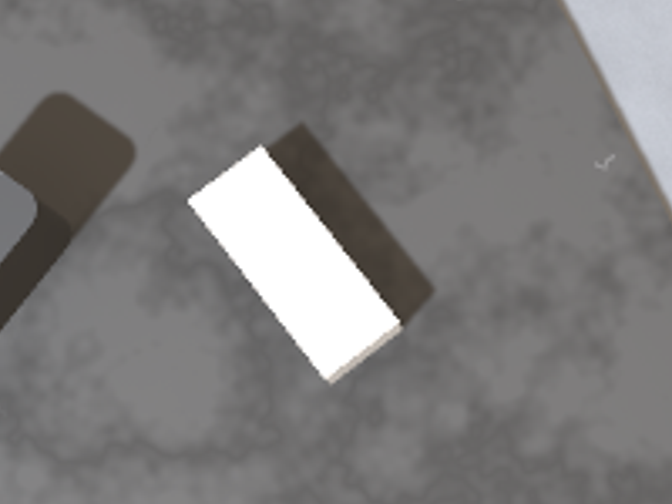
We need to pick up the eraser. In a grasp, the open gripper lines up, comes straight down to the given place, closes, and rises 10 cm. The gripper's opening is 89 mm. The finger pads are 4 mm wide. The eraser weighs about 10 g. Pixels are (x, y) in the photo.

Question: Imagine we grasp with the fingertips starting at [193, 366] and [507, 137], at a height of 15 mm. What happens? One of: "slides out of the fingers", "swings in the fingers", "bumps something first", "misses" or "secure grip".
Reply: misses
